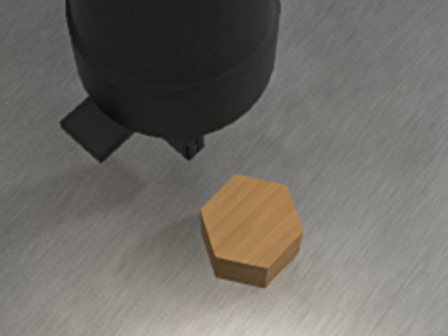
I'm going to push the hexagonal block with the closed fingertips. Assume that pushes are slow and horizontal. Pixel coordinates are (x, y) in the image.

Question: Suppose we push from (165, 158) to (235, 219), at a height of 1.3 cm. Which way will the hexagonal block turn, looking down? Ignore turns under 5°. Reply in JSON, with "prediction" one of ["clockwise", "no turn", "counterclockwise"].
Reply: {"prediction": "no turn"}
